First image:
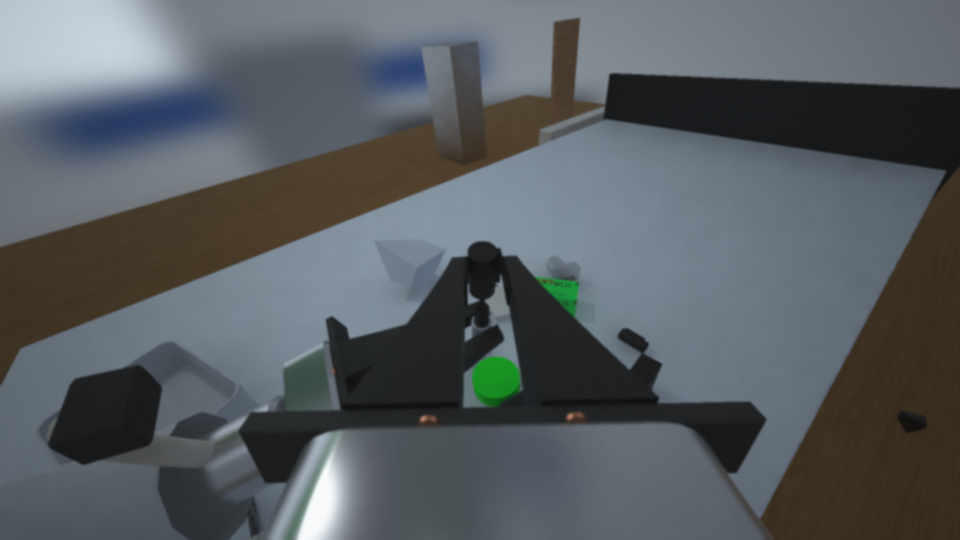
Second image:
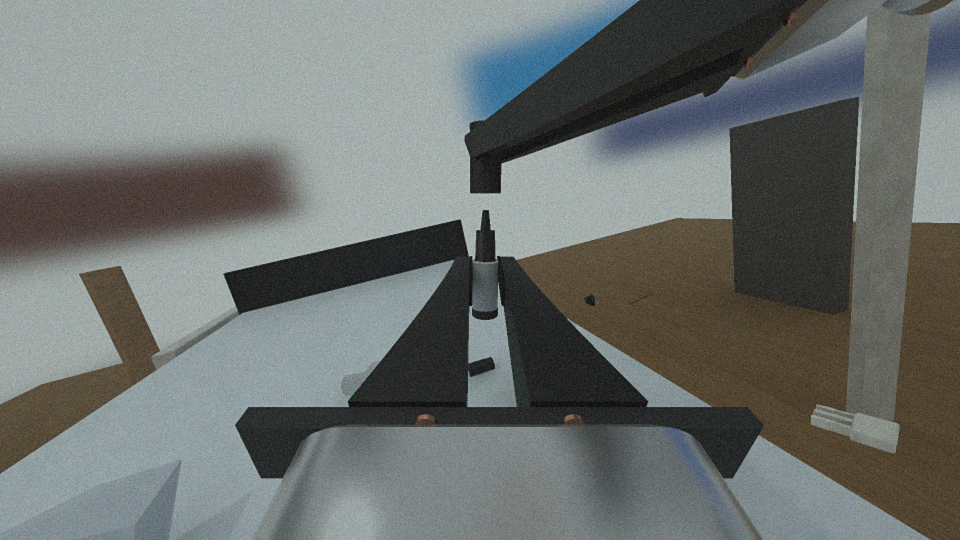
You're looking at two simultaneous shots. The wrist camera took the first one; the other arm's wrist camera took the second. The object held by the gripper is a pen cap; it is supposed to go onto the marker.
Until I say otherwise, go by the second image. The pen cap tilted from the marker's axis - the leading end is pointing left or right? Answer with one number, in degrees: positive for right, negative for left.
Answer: 0.0

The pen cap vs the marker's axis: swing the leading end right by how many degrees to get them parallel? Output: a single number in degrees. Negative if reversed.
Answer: 0.0
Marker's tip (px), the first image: (481, 298)
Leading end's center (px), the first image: (482, 289)
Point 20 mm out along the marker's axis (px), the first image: (482, 276)
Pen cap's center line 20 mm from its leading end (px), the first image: (482, 266)
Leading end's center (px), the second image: (485, 193)
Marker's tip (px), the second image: (485, 210)
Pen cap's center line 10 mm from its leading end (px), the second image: (485, 172)
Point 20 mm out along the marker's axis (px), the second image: (486, 167)
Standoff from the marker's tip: 8.0 mm
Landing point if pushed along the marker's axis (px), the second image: (485, 210)
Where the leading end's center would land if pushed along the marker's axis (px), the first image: (481, 297)
